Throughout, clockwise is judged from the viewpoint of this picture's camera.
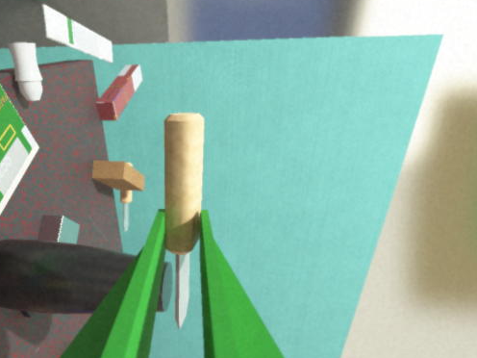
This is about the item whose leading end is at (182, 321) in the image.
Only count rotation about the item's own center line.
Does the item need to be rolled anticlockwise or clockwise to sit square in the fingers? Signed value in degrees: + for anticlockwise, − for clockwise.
14
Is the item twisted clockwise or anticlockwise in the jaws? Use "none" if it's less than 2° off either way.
Clockwise
